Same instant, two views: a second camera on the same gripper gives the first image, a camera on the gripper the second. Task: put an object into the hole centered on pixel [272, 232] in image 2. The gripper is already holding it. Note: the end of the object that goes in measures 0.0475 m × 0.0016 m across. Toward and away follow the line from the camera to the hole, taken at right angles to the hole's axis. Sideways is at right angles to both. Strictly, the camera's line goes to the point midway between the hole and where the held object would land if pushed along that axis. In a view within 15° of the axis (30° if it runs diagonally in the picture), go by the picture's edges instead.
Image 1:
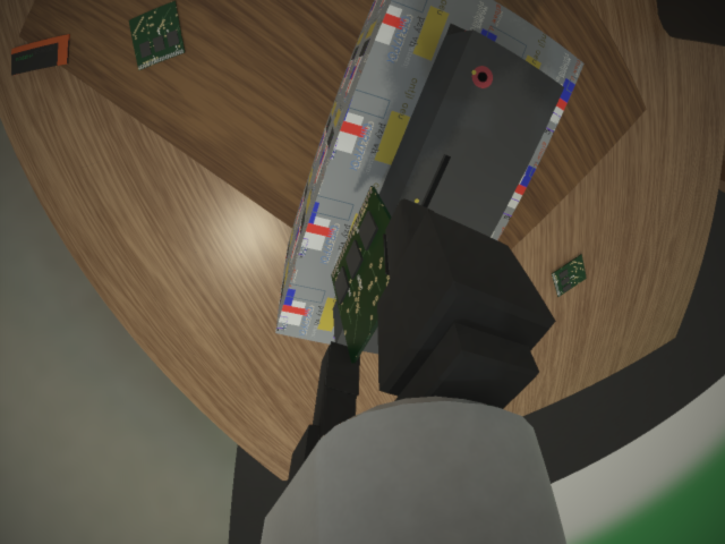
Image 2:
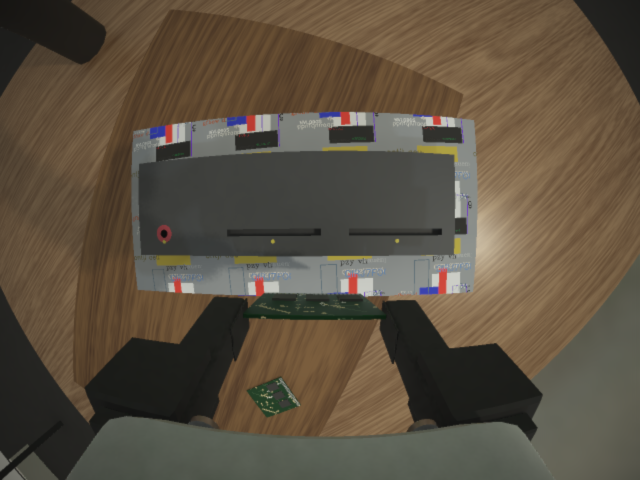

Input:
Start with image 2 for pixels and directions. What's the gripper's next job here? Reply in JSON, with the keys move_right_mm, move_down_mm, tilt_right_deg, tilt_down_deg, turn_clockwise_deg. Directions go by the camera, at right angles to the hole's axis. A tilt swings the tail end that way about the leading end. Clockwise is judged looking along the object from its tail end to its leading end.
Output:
{"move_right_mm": -20.9, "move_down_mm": -29.8, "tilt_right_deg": -4, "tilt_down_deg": 8, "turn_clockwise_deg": -1}

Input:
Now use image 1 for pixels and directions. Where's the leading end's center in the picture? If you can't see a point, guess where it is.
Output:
[350, 233]

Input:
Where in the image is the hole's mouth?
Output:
[425, 203]

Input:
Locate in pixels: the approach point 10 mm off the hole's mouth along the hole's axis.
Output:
[431, 212]

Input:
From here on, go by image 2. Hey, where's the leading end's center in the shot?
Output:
[312, 294]

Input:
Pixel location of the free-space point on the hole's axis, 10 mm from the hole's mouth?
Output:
[268, 234]

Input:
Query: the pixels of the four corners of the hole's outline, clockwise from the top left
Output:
[226, 229], [321, 228], [321, 235], [227, 236]

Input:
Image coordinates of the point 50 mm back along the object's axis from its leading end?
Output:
[315, 317]

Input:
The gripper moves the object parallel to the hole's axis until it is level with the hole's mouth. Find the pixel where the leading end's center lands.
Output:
[313, 289]

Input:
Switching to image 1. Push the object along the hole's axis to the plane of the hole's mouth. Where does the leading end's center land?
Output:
[349, 224]
